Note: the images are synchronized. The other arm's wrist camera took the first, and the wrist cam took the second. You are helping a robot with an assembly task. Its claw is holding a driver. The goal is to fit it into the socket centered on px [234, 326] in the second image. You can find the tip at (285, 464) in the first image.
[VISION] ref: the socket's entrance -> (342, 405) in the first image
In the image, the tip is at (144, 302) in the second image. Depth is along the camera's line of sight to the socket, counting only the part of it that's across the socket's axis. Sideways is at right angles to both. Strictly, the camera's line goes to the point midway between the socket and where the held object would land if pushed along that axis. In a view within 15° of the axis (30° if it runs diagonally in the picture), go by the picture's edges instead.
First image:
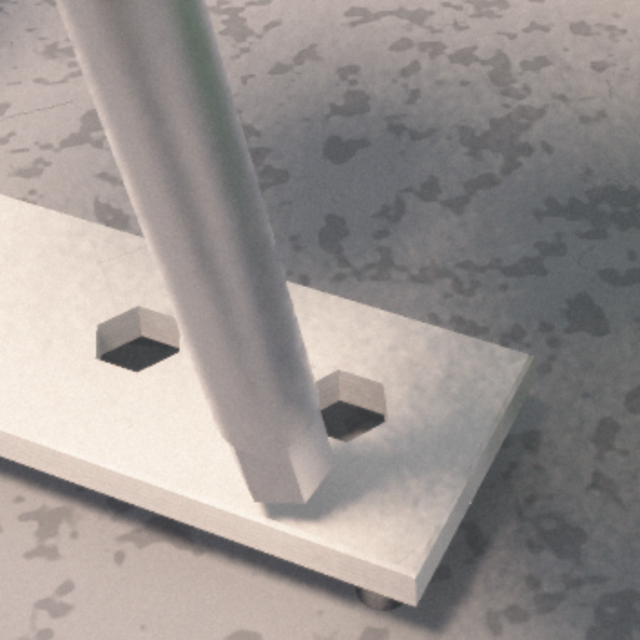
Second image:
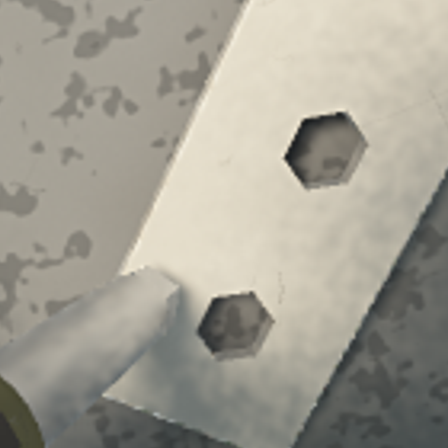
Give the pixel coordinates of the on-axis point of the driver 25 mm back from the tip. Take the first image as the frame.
(232, 304)
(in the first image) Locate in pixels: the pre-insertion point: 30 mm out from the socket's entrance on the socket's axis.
(332, 142)
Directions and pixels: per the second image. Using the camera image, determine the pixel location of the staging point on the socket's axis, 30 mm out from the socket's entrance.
(279, 404)
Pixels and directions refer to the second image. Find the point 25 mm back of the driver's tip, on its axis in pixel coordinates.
(100, 336)
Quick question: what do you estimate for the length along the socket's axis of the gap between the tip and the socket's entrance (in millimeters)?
4.2
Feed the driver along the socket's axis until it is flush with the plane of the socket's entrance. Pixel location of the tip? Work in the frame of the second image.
(141, 294)
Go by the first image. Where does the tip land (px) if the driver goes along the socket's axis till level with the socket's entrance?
(287, 498)
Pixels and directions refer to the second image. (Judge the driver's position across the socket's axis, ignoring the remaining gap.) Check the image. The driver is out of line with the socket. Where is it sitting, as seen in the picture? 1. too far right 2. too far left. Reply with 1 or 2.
2
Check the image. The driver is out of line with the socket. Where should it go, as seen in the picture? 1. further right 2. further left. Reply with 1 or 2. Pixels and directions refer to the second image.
1
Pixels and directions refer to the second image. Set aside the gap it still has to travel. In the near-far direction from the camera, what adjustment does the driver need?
Move it farther from the camera.
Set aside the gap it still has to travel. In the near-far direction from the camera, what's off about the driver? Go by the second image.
It's too near the camera.
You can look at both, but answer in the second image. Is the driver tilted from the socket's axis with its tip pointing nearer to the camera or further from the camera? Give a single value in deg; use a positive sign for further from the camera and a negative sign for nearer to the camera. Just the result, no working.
12.0
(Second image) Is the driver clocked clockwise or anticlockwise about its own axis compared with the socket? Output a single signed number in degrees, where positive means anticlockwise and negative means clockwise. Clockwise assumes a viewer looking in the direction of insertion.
18.3
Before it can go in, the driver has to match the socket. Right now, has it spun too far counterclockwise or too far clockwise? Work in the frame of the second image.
counterclockwise
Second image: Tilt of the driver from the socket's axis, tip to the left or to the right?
Right
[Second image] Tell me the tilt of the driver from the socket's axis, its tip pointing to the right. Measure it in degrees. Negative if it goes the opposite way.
10.5
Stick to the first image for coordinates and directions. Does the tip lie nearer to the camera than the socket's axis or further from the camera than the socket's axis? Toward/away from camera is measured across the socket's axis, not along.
Nearer
